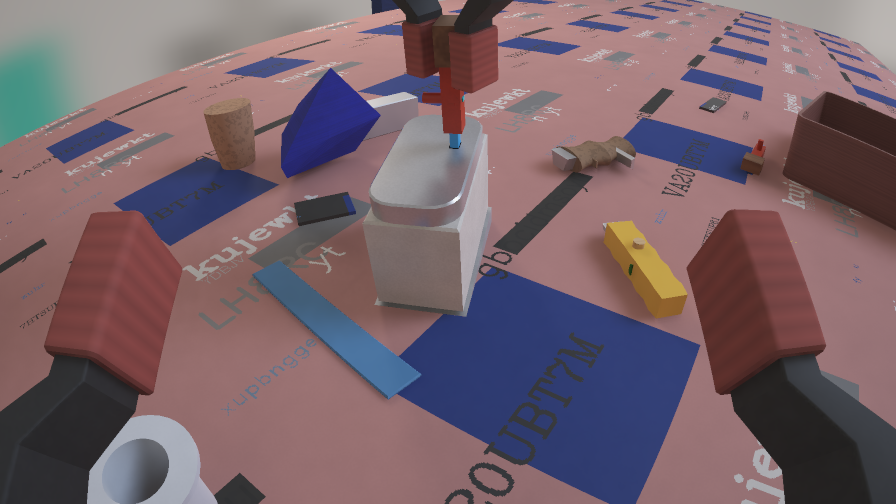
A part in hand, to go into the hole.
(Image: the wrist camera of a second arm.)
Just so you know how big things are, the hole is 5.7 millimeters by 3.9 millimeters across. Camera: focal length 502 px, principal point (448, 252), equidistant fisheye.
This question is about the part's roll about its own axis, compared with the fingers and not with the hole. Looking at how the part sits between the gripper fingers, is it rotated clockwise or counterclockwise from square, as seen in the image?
Counterclockwise
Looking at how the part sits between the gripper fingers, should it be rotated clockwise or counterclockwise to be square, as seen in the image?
Clockwise
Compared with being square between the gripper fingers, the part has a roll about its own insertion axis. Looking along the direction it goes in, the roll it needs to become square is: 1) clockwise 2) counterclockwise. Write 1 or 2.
1
